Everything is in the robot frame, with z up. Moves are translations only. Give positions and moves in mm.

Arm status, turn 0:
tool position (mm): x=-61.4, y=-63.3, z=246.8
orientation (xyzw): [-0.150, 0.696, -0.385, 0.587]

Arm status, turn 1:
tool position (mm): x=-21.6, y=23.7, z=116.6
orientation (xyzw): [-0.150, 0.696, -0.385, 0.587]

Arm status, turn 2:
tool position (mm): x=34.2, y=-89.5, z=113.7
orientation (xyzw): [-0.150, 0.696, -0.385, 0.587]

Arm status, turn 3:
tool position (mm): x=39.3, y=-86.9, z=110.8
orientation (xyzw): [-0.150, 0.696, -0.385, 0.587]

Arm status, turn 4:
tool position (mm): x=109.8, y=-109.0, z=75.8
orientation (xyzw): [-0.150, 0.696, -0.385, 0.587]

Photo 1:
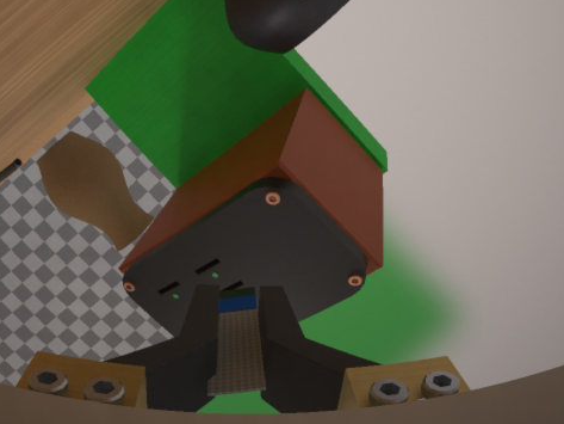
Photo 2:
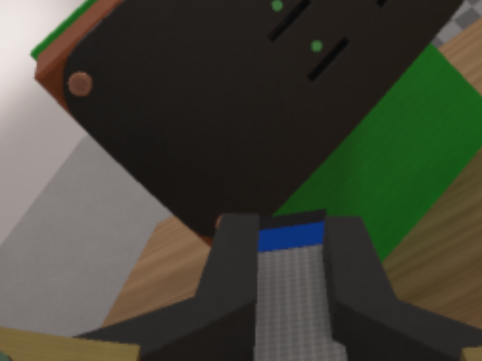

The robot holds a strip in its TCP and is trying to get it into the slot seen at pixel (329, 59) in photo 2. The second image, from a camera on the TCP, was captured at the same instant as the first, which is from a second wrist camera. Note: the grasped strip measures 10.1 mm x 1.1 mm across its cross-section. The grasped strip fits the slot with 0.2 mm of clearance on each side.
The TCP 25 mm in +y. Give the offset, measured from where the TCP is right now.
x=0.0, y=25.0, z=0.0
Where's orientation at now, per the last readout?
[-0.150, 0.696, -0.385, 0.587]
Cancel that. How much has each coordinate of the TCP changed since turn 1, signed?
x=131.4, y=-132.7, z=-40.8
